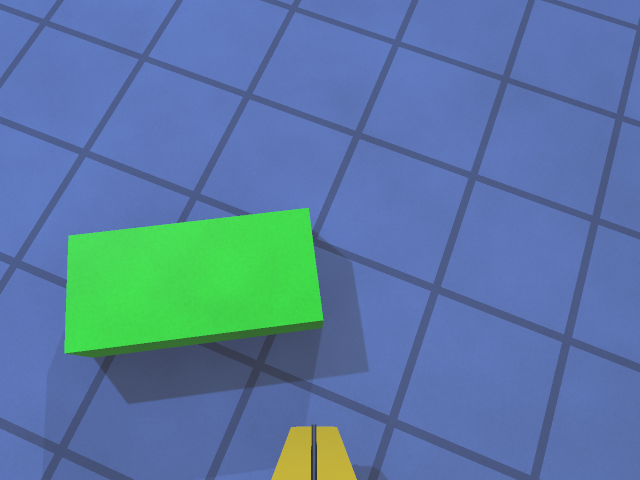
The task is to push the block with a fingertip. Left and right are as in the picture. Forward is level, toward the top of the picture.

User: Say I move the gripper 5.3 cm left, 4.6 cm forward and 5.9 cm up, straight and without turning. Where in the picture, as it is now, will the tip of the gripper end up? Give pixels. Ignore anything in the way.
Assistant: (38, 206)

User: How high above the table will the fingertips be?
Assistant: 7.4 cm

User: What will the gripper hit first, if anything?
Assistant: Nothing
